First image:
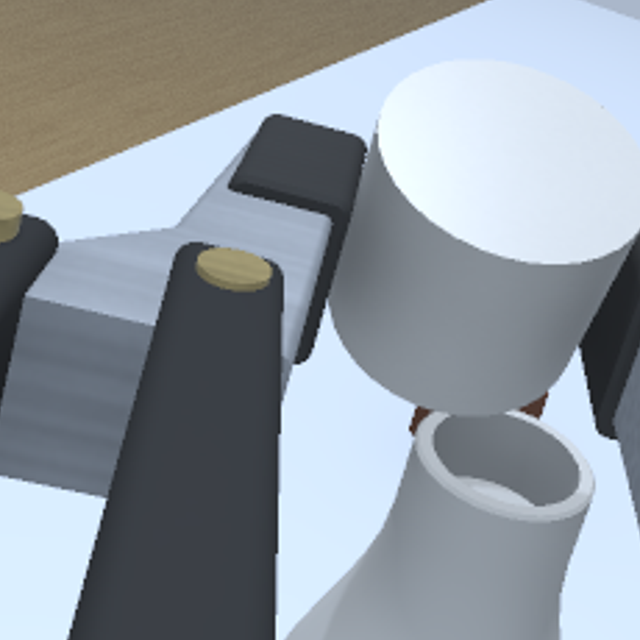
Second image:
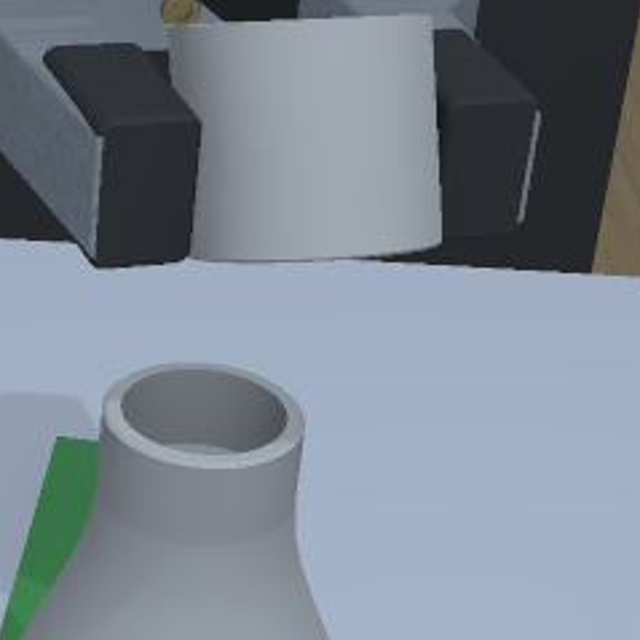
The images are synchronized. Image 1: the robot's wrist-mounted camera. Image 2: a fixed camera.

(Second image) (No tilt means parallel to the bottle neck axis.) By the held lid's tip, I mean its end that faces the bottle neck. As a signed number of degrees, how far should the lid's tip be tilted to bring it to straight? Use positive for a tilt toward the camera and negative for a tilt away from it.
-22°
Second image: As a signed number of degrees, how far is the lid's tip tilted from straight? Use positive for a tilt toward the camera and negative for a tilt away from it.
+22°
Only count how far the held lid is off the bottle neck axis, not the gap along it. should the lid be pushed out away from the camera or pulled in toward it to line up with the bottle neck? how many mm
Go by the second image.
pulled in toward the camera, 5.9 mm
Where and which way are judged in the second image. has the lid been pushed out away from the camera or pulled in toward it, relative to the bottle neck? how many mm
pushed out away from the camera, 5.9 mm
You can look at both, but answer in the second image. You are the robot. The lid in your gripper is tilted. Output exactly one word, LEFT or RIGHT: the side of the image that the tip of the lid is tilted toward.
RIGHT
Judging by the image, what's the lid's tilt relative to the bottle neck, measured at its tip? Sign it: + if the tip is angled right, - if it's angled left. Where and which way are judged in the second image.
10°
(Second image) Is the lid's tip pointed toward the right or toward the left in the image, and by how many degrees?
Toward the right, 10°
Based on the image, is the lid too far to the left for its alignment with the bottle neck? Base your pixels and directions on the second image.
No
